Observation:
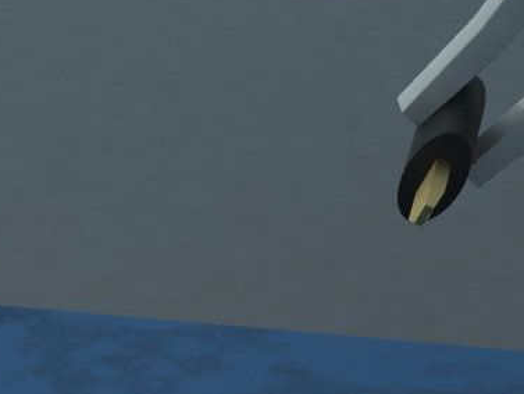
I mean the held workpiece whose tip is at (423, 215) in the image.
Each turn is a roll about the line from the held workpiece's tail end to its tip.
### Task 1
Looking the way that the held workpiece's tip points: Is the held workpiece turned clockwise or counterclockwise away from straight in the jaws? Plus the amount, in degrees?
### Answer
20 degrees clockwise
